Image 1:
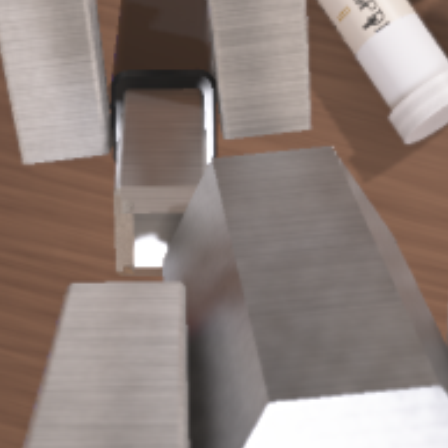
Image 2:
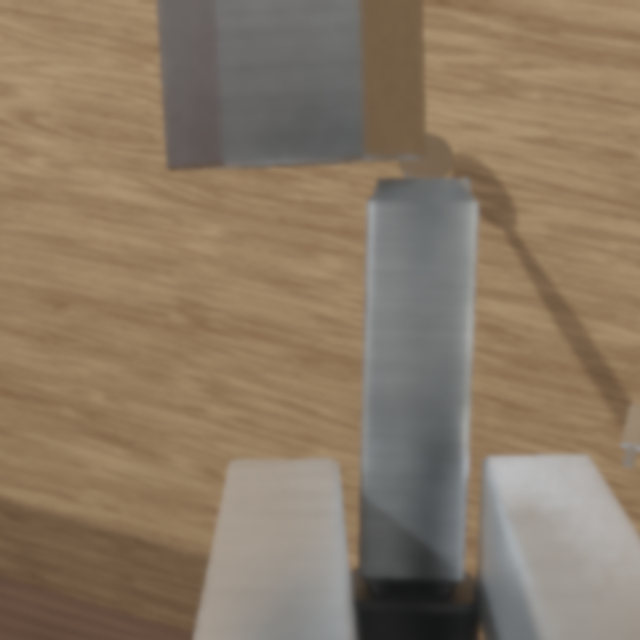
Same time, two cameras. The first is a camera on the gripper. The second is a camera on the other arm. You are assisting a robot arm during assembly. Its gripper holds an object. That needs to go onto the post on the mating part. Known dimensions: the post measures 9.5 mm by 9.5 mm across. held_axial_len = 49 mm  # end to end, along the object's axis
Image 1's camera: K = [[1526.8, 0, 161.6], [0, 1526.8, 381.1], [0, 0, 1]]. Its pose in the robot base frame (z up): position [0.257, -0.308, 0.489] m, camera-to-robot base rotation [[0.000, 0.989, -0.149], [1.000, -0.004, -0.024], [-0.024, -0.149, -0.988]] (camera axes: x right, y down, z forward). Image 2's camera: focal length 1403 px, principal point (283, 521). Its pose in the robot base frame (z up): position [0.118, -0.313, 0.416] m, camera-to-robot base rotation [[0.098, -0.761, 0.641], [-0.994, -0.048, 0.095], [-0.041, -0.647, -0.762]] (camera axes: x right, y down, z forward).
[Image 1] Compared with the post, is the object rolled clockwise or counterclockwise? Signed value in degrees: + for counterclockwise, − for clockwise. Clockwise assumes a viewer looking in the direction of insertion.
4.2
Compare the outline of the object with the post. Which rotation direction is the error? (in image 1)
Counterclockwise
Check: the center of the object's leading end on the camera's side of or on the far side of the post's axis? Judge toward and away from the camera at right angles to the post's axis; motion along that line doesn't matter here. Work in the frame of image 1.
far side
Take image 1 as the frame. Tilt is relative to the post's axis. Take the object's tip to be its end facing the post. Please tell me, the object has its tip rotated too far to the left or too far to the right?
Too far to the left.
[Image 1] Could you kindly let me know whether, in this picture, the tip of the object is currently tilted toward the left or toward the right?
The tip is tilted toward the left.
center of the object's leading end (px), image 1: (276, 247)
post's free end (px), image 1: (162, 239)
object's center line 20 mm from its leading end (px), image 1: (303, 336)
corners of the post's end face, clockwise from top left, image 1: (121, 202), (201, 201), (202, 275), (124, 276)
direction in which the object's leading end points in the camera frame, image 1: [-0.05, -0.46, 0.89]
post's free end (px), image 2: (423, 178)
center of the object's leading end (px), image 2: (296, 164)
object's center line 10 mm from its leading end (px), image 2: (291, 45)
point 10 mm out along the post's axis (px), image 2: (427, 57)
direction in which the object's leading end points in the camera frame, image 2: [0.04, 0.97, 0.23]
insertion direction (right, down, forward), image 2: [-0.01, 0.97, 0.24]
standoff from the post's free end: 1 mm
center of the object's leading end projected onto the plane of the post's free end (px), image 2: (296, 176)
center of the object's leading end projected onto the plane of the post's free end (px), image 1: (276, 243)
